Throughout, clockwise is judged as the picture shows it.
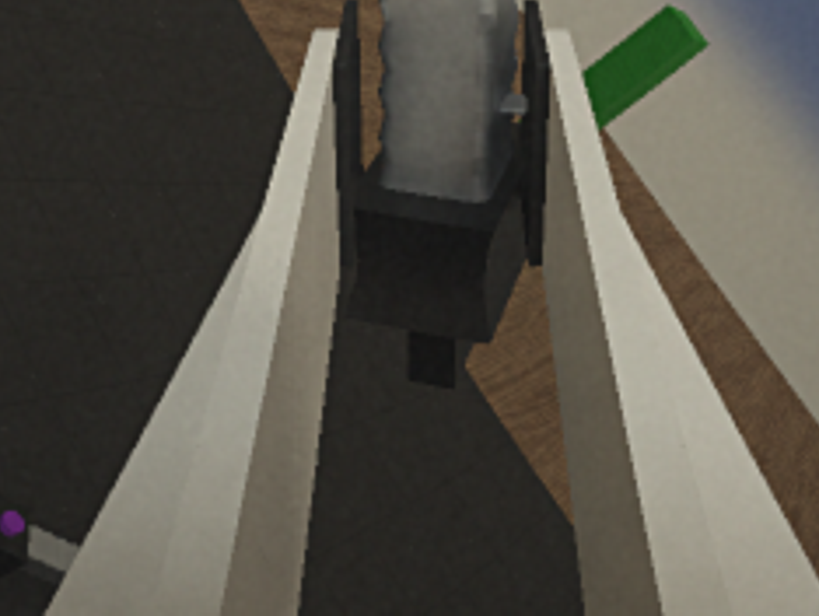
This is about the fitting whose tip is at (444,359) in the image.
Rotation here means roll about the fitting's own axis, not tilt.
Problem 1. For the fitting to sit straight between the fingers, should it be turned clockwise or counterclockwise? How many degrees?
Counterclockwise, 16°
